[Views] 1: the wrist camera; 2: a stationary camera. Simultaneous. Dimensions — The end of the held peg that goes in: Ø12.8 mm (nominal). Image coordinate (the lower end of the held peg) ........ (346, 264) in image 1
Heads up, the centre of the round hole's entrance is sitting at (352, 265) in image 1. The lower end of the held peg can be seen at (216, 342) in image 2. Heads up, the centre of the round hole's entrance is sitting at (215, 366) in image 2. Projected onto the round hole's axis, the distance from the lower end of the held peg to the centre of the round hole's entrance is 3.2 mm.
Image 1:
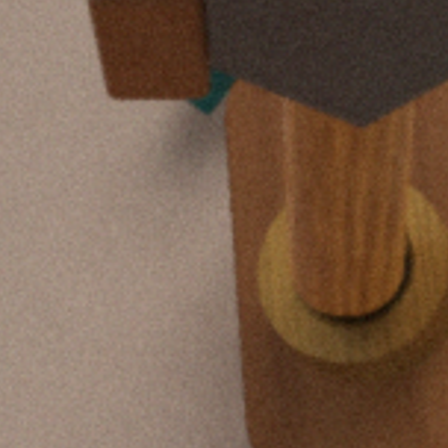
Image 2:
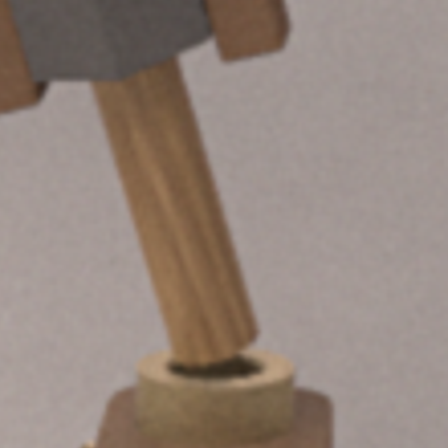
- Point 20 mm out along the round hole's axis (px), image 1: (304, 204)
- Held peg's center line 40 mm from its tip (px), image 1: (349, 46)
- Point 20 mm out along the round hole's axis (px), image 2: (217, 228)
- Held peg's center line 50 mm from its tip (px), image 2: (120, 23)
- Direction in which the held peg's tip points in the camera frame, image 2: [0.24, 0.91, 0.35]
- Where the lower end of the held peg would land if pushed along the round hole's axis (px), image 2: (216, 364)
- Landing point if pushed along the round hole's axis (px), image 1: (353, 273)
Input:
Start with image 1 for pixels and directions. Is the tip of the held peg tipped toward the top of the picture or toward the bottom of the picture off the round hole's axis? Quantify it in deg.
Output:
Down, 11°
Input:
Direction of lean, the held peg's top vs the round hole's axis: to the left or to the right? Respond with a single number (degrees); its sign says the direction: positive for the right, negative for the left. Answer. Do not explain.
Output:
15
